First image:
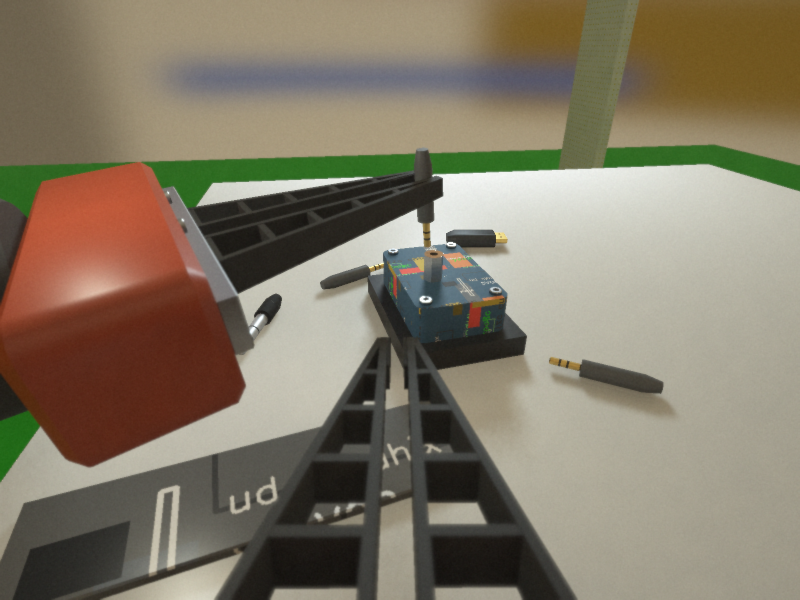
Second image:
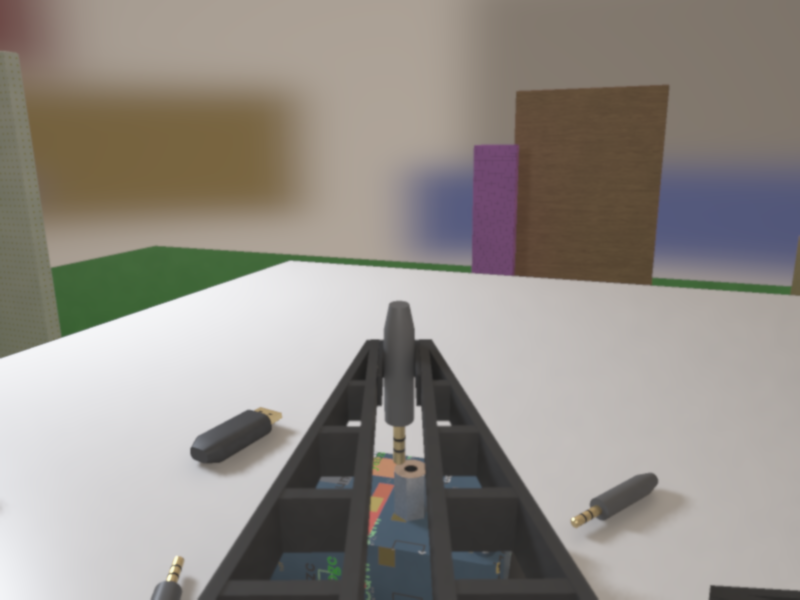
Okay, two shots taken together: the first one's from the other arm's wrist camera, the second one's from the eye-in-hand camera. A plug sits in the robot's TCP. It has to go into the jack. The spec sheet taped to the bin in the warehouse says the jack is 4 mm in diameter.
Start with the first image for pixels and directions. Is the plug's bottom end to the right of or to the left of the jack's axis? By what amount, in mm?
left, 3.3 mm
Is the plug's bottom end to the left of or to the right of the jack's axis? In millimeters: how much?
left, 3.3 mm
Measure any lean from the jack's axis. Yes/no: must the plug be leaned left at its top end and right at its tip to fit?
no
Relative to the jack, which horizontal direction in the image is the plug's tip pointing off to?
Right
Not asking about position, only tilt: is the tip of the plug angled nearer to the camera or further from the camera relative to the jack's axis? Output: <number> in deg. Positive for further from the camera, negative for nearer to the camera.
4
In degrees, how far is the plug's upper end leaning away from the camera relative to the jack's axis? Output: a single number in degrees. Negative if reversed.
-4
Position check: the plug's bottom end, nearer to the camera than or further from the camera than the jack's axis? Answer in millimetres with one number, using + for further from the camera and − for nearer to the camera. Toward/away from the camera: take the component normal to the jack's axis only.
1.6
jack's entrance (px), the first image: [433, 254]
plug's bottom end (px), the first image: [427, 246]
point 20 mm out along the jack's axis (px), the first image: [435, 214]
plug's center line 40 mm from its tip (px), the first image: [422, 165]
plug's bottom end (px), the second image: [399, 462]
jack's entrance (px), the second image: [410, 468]
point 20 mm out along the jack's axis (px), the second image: [410, 403]
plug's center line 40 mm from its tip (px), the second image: [399, 330]
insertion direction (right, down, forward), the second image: [0.01, 0.97, 0.23]
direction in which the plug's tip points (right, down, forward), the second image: [0.00, 0.94, 0.33]
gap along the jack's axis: 3.1 mm
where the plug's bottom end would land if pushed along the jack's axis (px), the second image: [399, 472]
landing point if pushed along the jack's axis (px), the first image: [427, 252]
